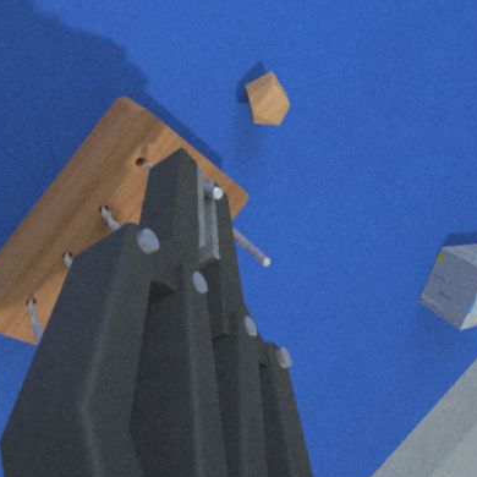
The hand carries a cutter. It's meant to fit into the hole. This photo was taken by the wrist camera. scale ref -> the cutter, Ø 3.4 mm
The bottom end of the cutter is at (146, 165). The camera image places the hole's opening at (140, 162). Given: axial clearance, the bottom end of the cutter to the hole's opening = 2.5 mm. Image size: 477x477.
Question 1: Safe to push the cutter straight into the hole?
No. Swing the cutter's back end 12° toward the bottom of the picture, pivoting on its leading end. Shift the cutter 1 mm to the left and 1 mm toward the top of the picture. Then guide it straight in.

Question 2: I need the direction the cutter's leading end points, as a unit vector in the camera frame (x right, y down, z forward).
[-0.46, -0.18, 0.87]

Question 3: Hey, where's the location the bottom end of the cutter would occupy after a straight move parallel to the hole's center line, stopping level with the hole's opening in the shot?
(143, 163)

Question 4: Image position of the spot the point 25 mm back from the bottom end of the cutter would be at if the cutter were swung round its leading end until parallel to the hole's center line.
(172, 190)

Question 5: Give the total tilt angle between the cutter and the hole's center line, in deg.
12
